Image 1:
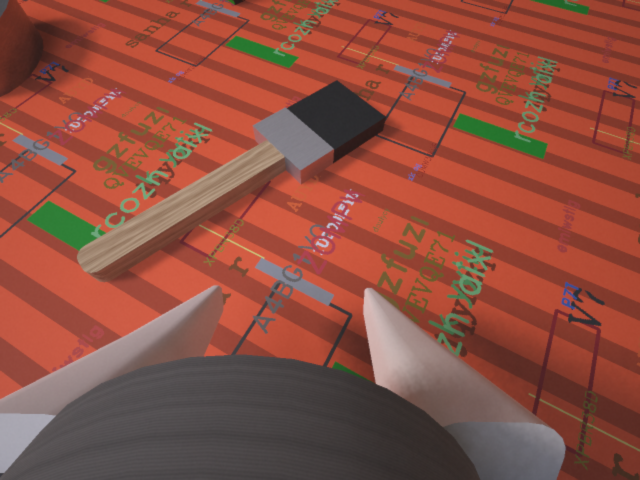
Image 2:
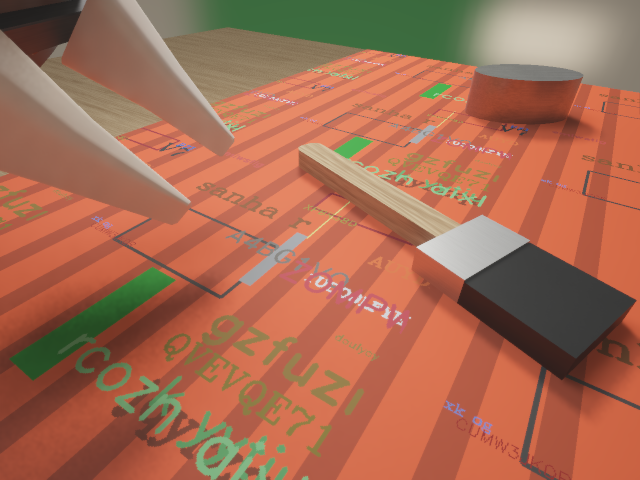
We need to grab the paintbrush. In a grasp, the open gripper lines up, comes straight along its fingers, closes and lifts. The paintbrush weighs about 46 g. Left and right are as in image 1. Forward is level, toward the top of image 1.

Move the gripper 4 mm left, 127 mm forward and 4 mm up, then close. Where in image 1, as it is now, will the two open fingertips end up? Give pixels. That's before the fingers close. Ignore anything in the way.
[245, 74] and [344, 76]

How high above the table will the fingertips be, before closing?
46 mm

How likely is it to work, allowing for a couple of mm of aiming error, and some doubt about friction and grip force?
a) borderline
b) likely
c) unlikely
c

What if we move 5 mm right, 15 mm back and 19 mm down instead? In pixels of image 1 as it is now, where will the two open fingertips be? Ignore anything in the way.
[241, 348] and [373, 350]

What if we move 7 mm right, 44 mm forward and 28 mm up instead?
[239, 161] and [383, 163]

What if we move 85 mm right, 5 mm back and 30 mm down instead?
[425, 331] and [545, 334]

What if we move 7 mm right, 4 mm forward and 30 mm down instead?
[253, 312] and [370, 314]

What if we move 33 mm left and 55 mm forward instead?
[167, 183] and [285, 184]

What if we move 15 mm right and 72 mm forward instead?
[273, 155] and [385, 157]

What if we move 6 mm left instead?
[207, 298] and [349, 300]
